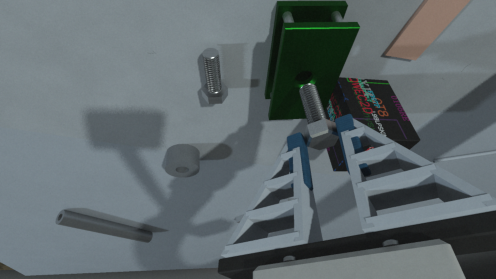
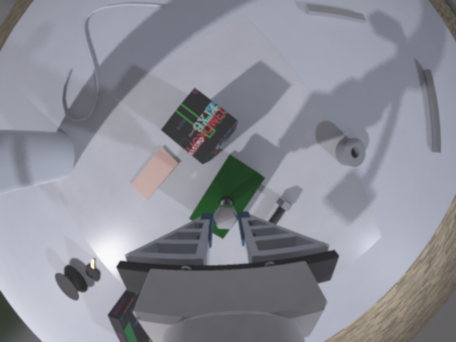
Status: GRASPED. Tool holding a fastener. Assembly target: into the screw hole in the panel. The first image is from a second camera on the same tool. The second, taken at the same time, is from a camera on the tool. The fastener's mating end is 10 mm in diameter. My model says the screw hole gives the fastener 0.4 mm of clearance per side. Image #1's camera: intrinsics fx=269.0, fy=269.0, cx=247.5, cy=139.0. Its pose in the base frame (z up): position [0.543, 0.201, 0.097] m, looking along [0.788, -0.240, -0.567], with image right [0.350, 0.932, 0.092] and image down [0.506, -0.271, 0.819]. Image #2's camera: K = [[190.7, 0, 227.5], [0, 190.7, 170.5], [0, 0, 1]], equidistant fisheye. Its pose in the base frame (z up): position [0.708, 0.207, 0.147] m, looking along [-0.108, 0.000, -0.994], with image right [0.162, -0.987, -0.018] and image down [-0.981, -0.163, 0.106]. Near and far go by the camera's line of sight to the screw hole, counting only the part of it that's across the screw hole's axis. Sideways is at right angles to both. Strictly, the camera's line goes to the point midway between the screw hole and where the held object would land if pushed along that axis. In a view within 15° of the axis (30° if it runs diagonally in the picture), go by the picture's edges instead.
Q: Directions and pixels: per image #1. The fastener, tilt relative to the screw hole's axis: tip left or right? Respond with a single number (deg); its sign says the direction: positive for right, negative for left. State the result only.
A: 0
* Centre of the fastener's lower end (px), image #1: (307, 89)
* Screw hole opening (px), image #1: (304, 80)
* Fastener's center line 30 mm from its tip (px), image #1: (320, 131)
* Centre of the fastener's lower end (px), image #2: (226, 204)
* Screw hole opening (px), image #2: (226, 201)
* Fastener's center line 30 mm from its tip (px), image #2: (225, 215)
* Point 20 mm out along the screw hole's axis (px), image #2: (226, 208)
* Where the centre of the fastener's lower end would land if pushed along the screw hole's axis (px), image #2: (226, 201)
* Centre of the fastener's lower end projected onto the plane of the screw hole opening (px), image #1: (304, 80)
